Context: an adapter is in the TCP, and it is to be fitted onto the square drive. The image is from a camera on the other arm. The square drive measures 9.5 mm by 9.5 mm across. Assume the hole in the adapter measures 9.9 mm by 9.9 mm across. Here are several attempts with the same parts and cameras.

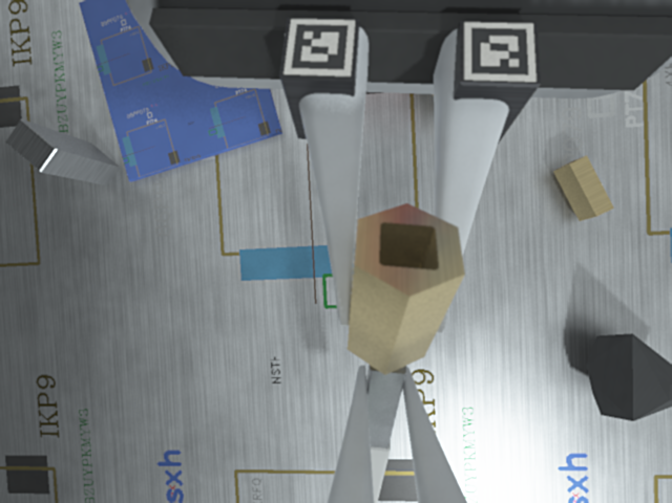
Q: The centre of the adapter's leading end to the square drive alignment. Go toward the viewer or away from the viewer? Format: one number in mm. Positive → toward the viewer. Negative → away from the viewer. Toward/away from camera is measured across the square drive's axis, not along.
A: -1.6

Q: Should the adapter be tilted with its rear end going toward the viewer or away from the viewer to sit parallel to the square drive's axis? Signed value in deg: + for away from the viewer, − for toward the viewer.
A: 11

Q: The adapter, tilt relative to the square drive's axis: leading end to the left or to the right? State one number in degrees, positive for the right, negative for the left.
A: -3

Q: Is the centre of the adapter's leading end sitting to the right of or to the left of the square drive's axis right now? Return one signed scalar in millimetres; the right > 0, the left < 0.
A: -1.5

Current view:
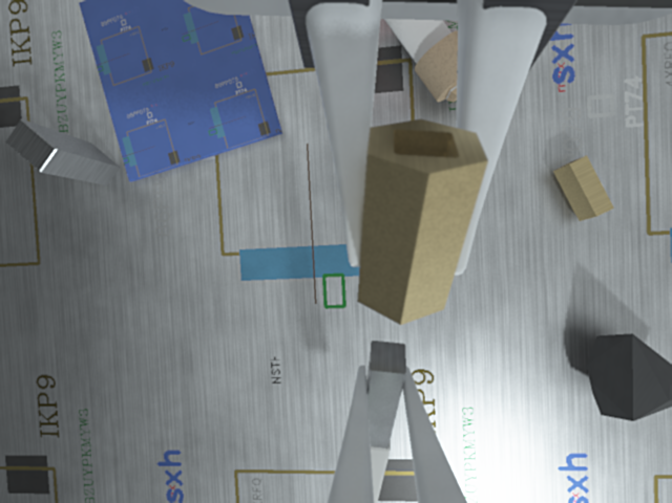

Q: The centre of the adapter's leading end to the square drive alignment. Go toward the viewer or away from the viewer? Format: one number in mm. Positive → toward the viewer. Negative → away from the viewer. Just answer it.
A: 0.0

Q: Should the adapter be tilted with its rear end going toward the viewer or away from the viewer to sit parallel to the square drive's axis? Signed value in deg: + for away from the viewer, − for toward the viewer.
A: 0

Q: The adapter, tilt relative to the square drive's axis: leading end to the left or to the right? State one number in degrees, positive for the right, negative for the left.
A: 0

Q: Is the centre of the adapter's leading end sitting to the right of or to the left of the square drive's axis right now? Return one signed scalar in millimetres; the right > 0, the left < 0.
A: 0.0
